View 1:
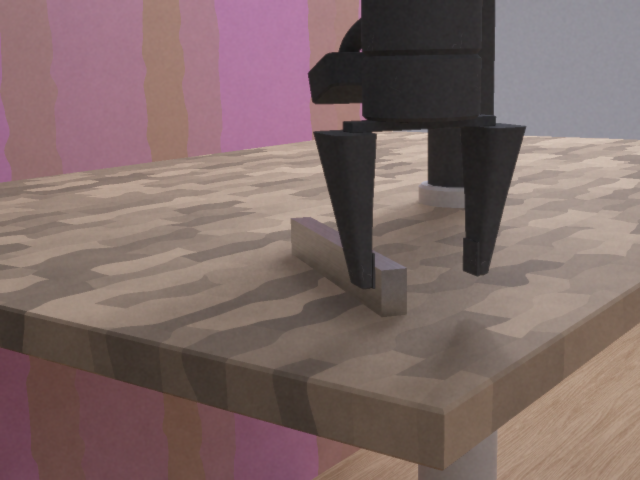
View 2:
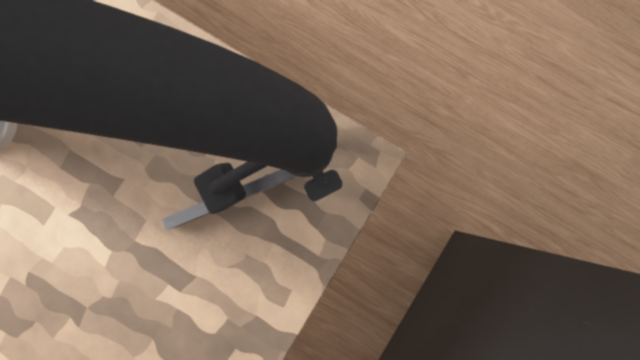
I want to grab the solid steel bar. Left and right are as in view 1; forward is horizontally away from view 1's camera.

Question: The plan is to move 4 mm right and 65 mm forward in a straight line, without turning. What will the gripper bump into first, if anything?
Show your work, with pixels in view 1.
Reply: Path of the gripper's tip: [420, 279] to [415, 256]
Height above the table: 25 mm to 25 mm
After 39 mm, a finger hits the solid steel bar at [374, 266].
Answer: The solid steel bar
